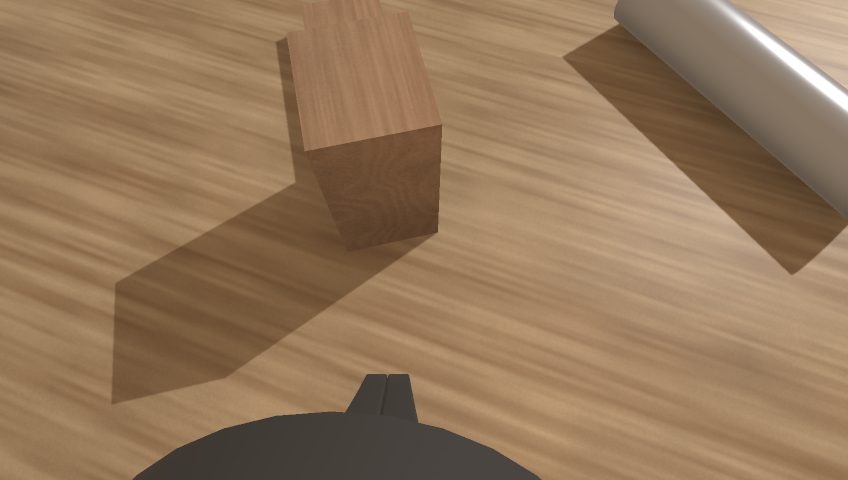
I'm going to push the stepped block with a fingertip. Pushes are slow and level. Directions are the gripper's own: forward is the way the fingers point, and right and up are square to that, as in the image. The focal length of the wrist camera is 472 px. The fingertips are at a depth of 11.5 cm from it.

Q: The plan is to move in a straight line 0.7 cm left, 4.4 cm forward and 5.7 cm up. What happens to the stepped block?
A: It slides along with almost no turn.

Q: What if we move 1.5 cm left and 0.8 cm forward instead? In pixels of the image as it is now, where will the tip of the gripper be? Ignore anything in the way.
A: (332, 366)

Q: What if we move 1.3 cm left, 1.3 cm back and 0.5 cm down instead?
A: (326, 435)

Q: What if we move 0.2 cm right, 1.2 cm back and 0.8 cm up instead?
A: (394, 379)

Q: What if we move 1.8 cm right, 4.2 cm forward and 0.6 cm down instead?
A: (452, 328)
